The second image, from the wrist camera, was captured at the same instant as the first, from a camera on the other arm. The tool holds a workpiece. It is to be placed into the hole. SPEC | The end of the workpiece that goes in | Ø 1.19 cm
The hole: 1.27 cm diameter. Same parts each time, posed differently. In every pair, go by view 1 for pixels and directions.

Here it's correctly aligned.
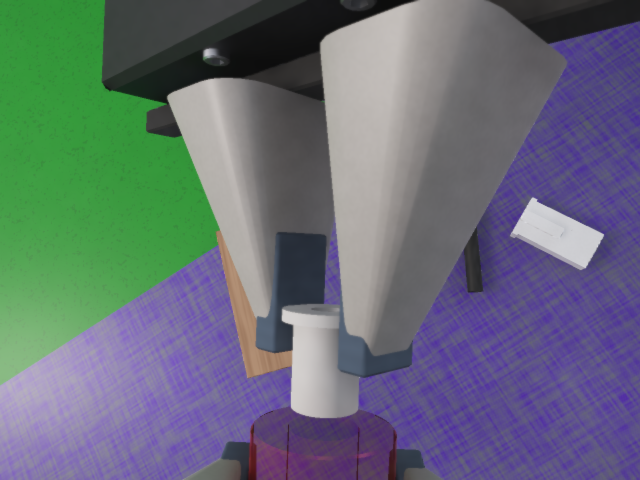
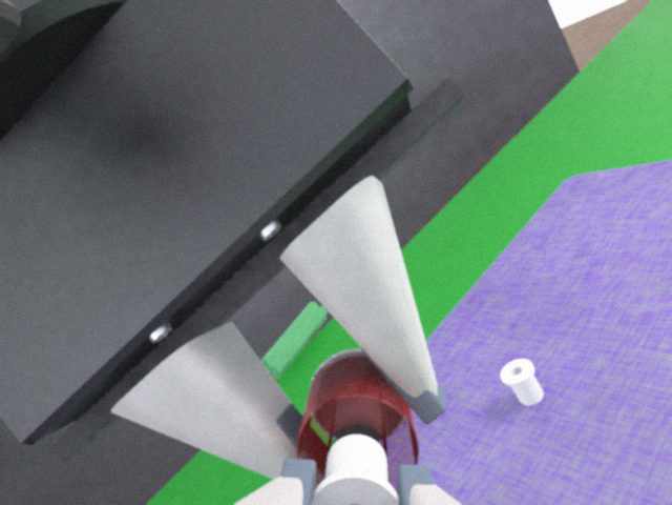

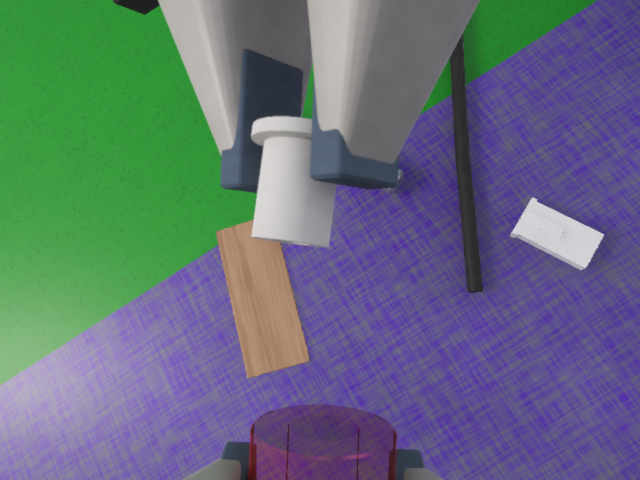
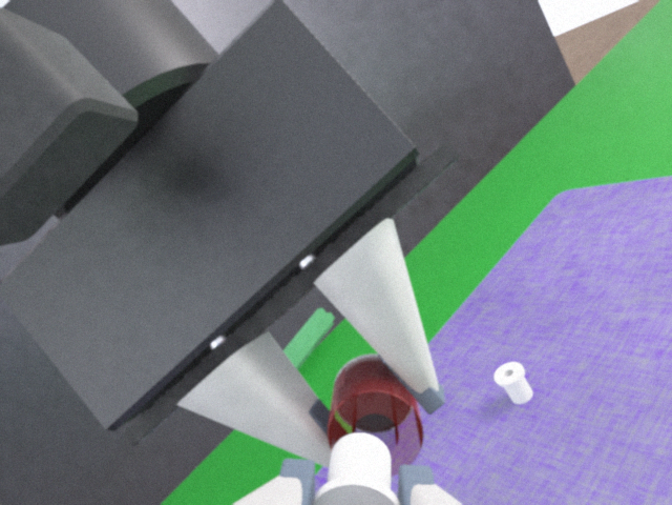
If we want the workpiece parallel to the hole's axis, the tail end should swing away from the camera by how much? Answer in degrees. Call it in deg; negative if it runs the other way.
-2
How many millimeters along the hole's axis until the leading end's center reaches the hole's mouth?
32.4 mm

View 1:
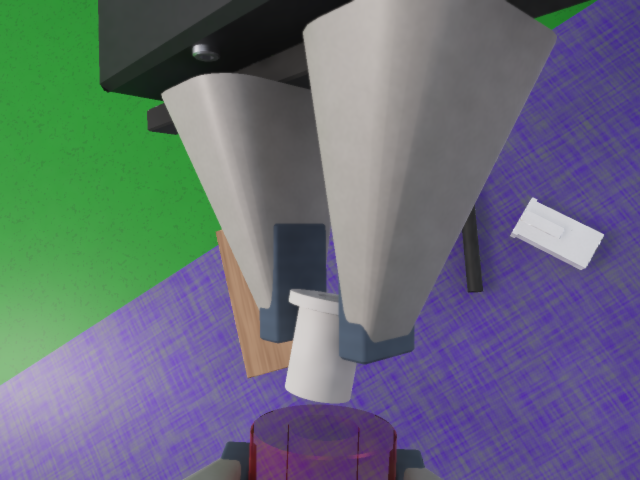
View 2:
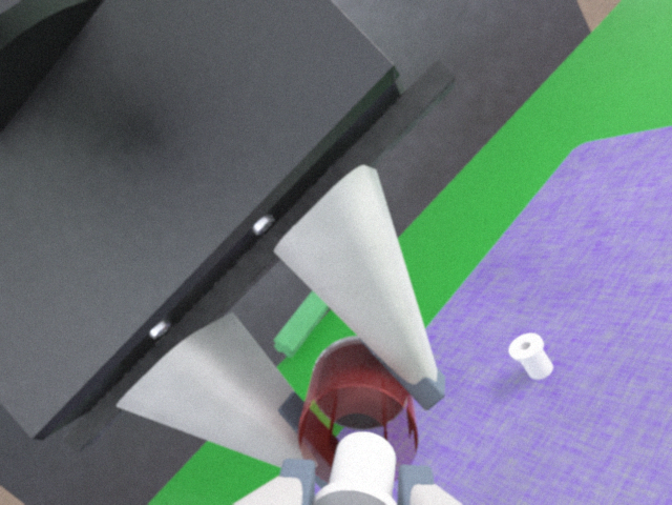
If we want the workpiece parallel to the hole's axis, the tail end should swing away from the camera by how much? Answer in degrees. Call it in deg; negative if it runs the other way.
-1
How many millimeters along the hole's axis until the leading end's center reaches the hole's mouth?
5.8 mm
